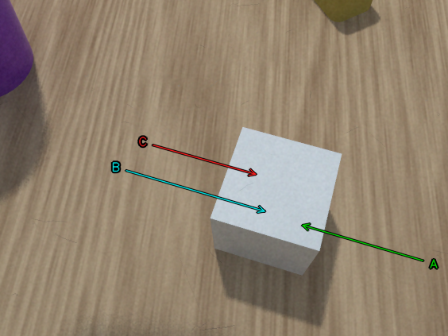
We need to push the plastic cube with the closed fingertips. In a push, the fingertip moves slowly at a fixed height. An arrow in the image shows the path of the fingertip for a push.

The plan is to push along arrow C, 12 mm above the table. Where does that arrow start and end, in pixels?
From [152, 145] to [255, 174]

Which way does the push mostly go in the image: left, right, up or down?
right

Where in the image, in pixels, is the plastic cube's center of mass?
[273, 204]

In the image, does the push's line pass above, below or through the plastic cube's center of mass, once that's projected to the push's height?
Above it

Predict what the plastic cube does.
It slides, and turns clockwise by about 20° (seen from above).
